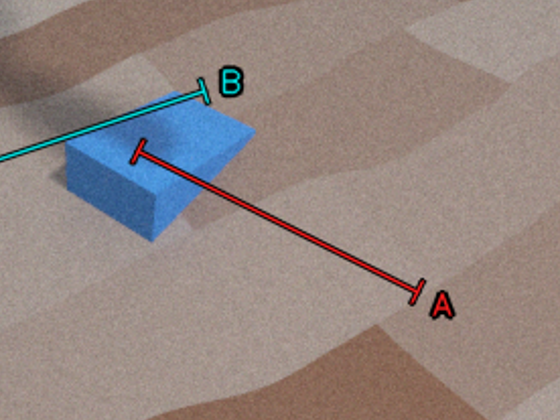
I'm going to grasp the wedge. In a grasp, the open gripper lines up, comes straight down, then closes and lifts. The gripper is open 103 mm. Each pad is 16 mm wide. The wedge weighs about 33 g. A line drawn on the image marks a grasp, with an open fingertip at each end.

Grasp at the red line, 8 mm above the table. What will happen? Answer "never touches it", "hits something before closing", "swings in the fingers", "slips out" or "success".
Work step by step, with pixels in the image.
Open fingertips: (138, 151) and (417, 292)
Way in: a finger hits the wedge at (109, 132).
Answer: hits something before closing
